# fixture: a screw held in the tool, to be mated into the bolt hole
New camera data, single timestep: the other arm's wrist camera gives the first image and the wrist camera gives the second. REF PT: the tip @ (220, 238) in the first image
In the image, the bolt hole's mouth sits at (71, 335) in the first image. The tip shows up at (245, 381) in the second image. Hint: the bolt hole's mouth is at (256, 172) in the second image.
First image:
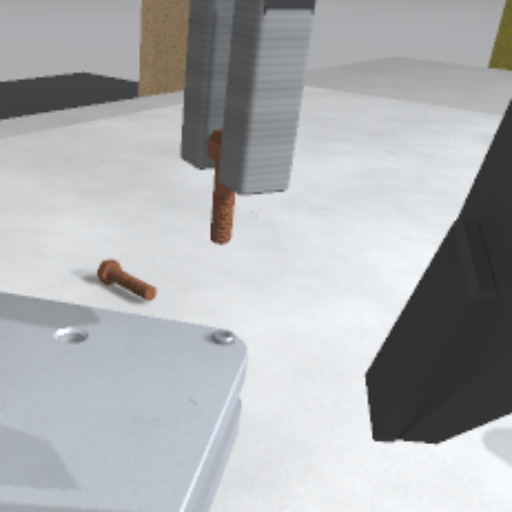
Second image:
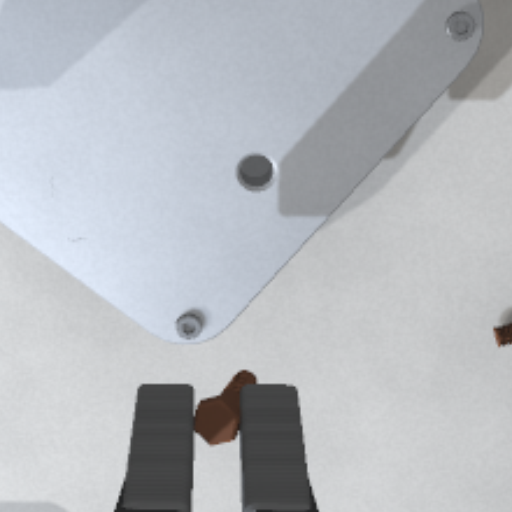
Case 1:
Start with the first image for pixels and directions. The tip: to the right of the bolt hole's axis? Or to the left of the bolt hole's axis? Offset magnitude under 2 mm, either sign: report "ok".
Right
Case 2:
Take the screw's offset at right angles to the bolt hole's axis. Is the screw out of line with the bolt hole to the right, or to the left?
right
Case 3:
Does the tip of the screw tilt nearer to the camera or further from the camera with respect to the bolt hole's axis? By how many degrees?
17.3 degrees further
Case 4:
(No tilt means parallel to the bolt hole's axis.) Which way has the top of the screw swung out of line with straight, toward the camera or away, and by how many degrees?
Toward the camera, 17.3°
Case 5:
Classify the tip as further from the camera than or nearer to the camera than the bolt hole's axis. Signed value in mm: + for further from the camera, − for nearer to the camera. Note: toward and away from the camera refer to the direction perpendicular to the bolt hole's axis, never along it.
9.5
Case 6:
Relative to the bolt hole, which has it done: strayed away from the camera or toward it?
away
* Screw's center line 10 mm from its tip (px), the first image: (224, 191)
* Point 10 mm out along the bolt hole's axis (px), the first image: (70, 285)
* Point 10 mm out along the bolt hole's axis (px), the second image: (260, 192)
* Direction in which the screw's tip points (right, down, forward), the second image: [0.24, -0.23, 0.94]
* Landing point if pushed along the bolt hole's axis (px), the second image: (241, 336)
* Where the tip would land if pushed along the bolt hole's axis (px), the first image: (212, 320)
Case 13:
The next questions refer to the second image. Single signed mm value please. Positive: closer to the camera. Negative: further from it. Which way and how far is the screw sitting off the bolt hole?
-28.3
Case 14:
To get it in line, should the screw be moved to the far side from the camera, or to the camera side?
To the camera side, 28.3 mm.
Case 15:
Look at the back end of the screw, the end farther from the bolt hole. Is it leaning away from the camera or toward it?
Toward it
